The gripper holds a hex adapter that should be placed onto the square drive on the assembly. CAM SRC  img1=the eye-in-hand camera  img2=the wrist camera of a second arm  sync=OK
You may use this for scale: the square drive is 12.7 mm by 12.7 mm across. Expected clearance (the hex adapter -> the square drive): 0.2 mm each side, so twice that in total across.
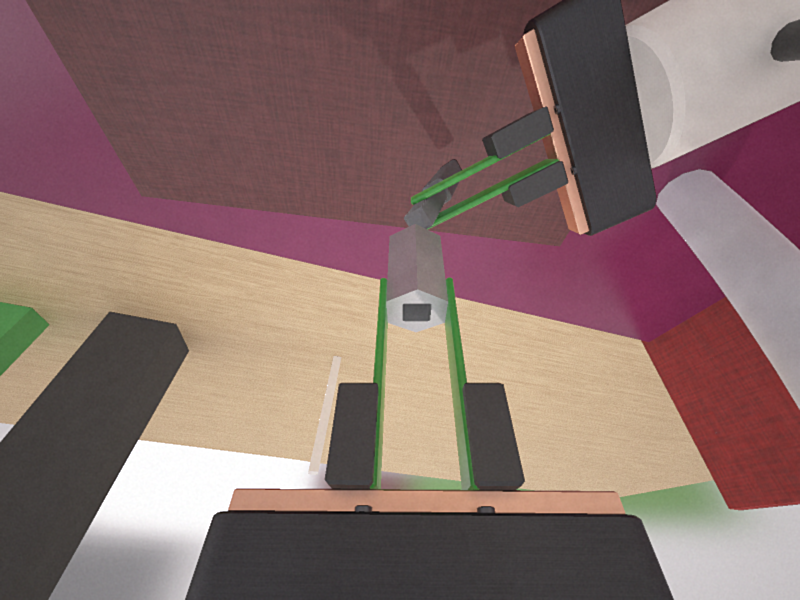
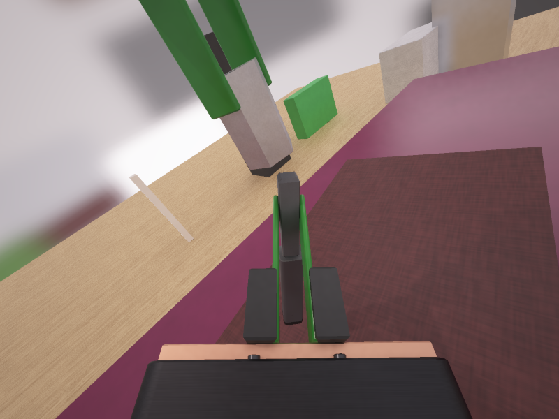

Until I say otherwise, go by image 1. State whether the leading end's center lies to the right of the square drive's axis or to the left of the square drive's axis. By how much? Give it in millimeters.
right, 1.5 mm

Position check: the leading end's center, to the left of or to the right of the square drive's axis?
right

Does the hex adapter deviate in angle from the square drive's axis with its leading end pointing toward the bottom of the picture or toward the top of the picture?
up

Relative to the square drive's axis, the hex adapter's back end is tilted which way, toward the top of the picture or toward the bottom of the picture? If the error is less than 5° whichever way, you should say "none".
down

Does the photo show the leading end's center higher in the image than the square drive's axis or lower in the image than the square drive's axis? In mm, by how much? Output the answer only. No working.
lower, 9.9 mm

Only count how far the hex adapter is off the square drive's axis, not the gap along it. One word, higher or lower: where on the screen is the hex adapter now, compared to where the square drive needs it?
lower

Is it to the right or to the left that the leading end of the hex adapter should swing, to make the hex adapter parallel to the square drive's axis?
right

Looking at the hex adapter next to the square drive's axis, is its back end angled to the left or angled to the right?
right
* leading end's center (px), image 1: (414, 247)
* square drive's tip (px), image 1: (417, 222)
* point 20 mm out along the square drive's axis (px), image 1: (408, 235)
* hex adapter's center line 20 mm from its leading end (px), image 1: (415, 272)
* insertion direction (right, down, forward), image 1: [0.26, -0.52, 0.81]
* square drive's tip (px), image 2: (287, 175)
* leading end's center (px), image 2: (271, 155)
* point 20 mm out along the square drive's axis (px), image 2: (286, 142)
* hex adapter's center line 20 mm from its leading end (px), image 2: (255, 124)
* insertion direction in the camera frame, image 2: [0.05, 0.83, 0.55]
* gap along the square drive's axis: 11.7 mm
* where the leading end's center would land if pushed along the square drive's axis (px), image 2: (272, 173)
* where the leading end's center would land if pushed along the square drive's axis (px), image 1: (419, 239)

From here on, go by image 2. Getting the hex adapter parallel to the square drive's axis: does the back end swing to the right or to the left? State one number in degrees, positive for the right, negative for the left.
21

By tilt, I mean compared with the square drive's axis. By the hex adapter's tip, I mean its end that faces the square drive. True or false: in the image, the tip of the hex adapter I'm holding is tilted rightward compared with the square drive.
True
